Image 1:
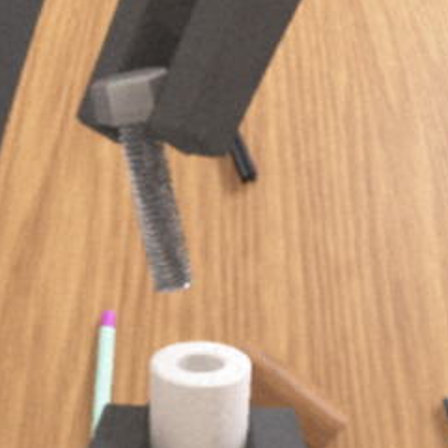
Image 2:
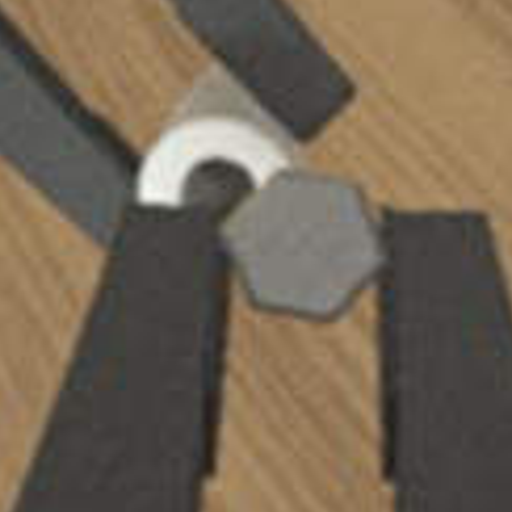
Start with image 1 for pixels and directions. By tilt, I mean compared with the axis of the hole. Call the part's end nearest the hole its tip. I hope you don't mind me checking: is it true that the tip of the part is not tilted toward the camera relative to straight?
Yes
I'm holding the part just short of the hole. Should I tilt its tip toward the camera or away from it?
Toward the camera.
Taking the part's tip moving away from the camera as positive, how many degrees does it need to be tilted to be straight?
-7°
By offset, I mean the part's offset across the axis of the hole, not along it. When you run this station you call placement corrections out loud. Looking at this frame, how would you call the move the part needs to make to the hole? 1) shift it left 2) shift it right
2
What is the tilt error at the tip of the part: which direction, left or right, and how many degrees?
Right, 12°
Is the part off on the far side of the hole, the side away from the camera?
Yes
